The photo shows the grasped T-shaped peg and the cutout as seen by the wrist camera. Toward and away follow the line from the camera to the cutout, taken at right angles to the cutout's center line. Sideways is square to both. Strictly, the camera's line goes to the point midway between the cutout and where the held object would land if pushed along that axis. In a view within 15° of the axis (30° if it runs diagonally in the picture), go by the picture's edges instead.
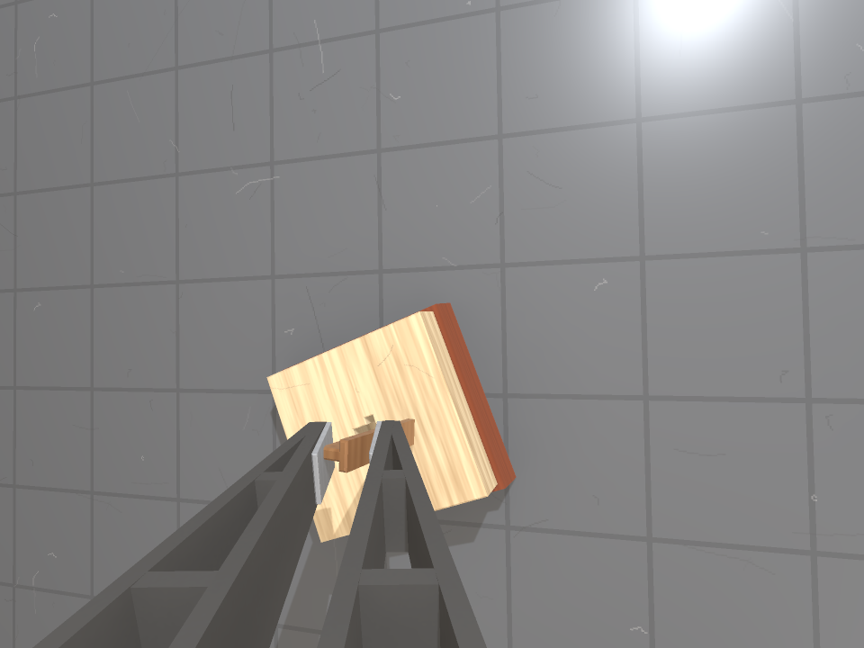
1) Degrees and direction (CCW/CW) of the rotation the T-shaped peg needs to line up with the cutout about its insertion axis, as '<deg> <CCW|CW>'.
23 CCW

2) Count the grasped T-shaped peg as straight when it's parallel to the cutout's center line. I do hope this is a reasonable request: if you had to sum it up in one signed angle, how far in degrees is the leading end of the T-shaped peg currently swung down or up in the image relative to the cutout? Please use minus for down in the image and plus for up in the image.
-4°

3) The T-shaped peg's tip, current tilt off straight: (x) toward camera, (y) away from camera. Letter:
x

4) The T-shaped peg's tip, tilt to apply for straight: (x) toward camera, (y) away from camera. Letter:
y

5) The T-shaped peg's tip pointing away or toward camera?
toward

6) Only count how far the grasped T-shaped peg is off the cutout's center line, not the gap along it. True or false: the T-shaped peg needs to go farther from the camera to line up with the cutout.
True

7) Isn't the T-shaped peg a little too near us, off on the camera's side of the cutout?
Yes

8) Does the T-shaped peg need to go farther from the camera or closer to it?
Farther from the camera, by 13.5 mm.
